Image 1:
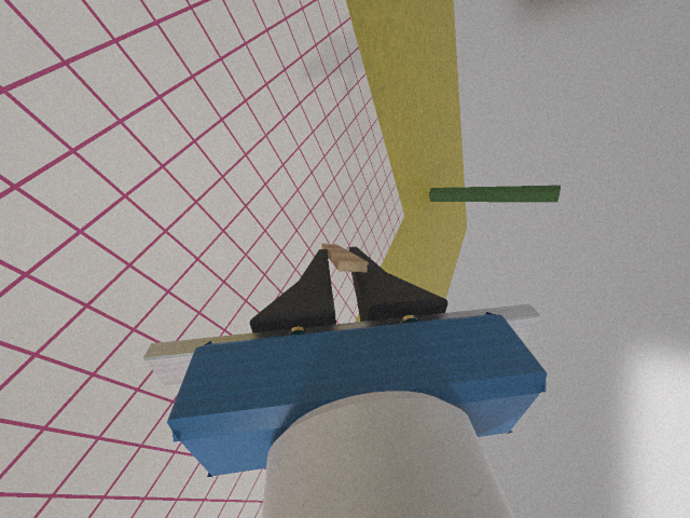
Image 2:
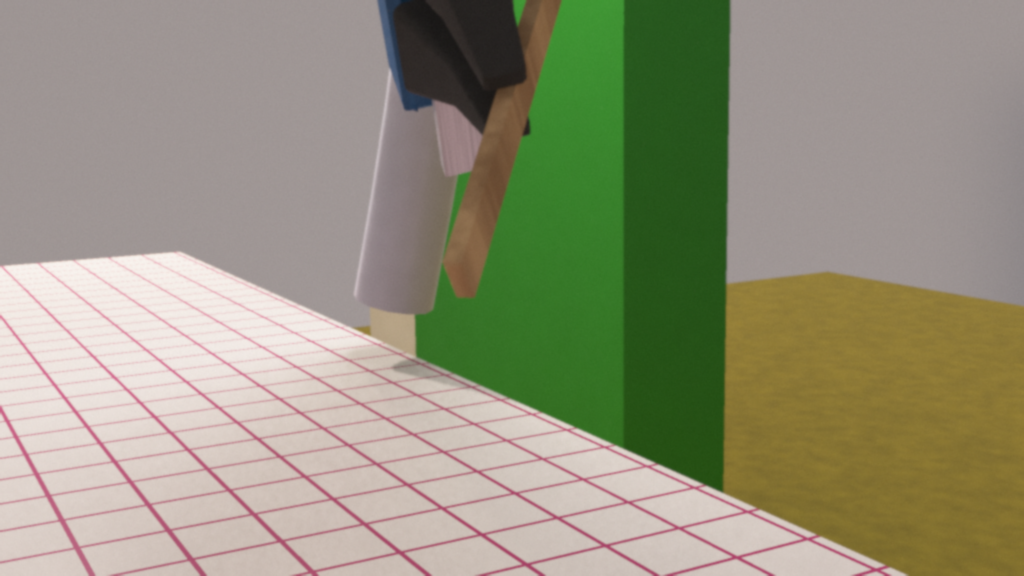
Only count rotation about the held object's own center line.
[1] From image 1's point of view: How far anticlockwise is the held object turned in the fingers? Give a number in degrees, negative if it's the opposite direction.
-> -8.2

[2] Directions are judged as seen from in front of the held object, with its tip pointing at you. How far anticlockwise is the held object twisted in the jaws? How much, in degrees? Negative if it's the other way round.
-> 8.2

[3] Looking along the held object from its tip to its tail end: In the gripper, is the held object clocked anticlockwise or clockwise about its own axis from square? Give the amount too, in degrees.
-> anticlockwise, 8.2°

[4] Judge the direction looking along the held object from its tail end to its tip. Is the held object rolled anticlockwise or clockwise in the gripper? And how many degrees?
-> clockwise, 8.2°
